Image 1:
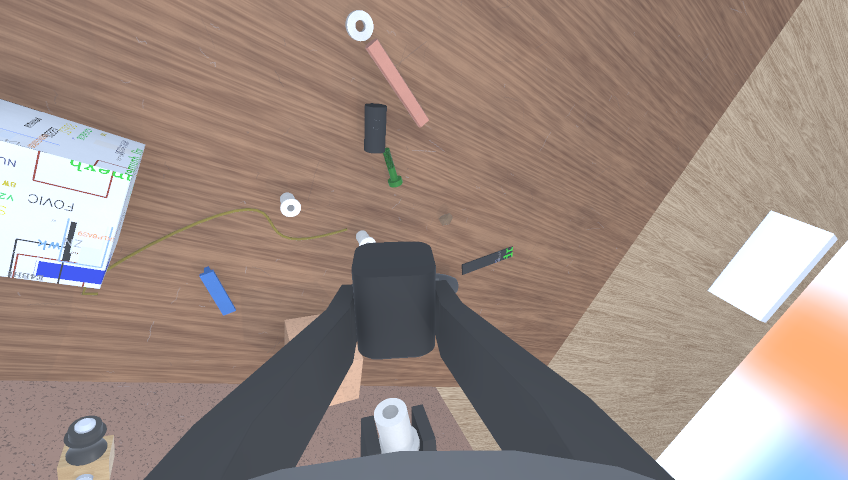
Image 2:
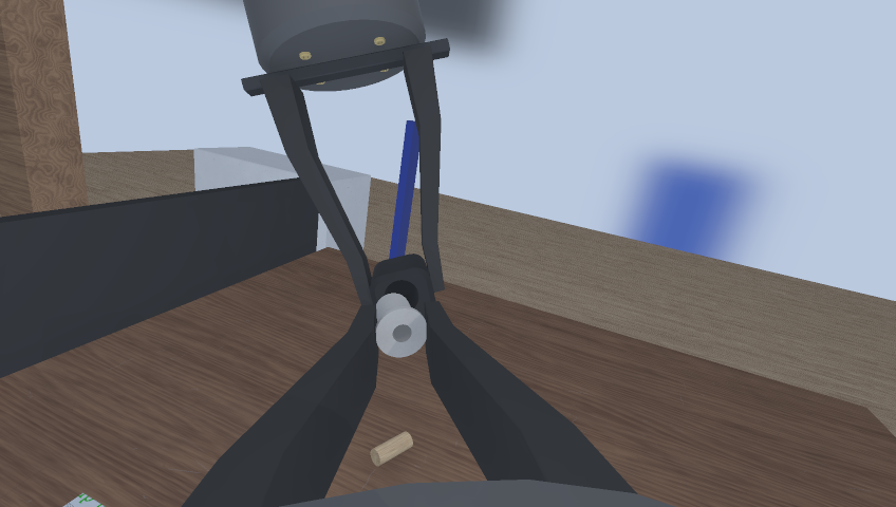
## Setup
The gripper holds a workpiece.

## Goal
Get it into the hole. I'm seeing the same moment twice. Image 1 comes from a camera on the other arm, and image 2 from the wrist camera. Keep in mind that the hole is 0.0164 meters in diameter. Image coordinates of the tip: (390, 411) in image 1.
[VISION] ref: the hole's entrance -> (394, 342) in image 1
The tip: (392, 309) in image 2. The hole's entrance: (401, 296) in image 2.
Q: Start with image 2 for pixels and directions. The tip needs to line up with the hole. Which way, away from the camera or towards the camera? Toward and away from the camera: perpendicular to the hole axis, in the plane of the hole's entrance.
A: Away
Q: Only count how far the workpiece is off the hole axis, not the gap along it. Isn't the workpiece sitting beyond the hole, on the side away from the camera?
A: No
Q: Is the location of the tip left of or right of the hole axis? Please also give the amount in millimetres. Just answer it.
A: Left, 4.0 mm
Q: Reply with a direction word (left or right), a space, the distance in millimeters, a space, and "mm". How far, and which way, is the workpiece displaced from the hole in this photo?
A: left 4.0 mm
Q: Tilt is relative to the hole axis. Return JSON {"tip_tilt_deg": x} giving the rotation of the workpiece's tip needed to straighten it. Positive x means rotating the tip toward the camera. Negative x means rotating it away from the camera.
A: {"tip_tilt_deg": -4}
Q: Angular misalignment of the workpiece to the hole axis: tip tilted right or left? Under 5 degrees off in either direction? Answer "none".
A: Left
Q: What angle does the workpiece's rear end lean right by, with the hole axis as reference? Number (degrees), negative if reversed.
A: 9
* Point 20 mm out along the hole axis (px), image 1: (396, 383)
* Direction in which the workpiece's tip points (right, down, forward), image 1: [-0.14, -0.87, -0.47]
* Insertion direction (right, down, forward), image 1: [0.00, -0.93, -0.37]
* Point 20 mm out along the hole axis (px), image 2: (402, 311)
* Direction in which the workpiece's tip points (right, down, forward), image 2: [-0.28, -0.26, 0.92]
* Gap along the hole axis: 29.9 mm
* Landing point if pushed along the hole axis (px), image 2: (392, 288)
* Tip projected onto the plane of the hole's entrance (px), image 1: (387, 351)
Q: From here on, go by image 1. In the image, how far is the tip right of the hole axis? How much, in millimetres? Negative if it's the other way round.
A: -3.0
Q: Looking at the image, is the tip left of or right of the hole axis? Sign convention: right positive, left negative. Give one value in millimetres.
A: -3.0
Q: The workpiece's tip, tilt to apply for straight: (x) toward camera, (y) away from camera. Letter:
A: y
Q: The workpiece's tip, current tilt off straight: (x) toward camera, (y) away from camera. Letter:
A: x
